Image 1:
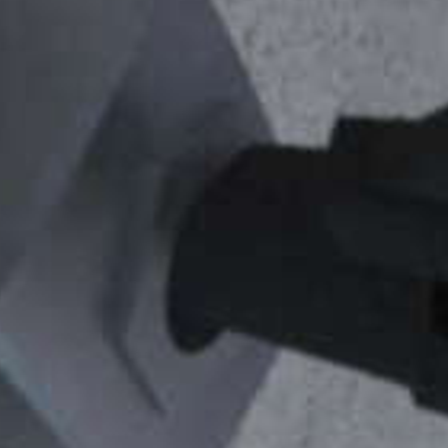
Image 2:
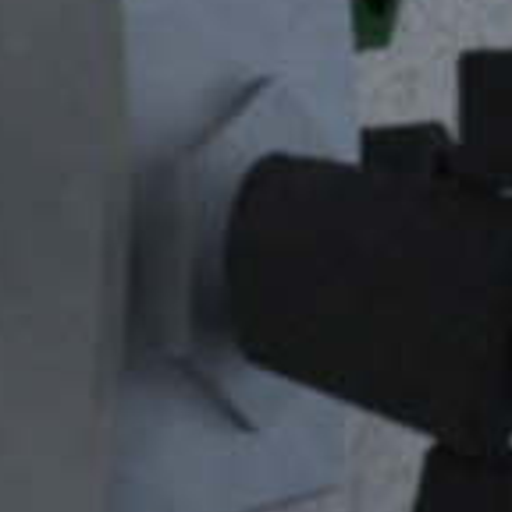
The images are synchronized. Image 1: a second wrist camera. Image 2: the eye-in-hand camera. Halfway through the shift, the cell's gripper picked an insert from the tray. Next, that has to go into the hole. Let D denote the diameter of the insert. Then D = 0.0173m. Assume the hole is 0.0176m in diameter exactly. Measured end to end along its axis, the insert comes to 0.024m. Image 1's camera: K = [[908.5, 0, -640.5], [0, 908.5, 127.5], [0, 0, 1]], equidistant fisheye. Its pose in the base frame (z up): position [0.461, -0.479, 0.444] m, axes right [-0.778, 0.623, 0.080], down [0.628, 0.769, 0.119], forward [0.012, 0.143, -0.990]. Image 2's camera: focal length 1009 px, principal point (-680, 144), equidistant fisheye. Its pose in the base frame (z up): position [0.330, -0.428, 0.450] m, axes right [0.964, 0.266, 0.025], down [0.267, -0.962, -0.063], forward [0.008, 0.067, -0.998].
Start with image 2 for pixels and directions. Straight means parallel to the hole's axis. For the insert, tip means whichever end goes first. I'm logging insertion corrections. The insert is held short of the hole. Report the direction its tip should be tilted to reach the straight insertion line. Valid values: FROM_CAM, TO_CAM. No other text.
FROM_CAM
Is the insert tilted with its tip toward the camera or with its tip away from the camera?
It's tilted 2° with its tip toward the camera.
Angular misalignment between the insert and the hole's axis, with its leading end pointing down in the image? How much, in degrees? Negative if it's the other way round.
-10
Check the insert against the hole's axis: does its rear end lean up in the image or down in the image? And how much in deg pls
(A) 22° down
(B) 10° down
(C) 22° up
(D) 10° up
B
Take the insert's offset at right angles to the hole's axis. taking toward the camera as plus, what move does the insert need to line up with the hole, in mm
-3.3 mm
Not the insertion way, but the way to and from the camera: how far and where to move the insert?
3.3 mm farther from the camera
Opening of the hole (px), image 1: (214, 263)
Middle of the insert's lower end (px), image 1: (254, 238)
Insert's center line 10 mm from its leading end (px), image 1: (332, 253)
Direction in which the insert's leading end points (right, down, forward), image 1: [0.08, -0.03, 1.00]
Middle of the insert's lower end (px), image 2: (288, 263)
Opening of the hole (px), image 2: (278, 256)
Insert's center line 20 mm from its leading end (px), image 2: (487, 321)
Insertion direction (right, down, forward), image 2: [-0.03, 0.06, 1.00]
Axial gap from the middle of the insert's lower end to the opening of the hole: 3.3 mm
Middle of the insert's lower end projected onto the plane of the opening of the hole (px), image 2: (258, 262)
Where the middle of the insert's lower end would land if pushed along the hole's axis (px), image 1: (227, 231)
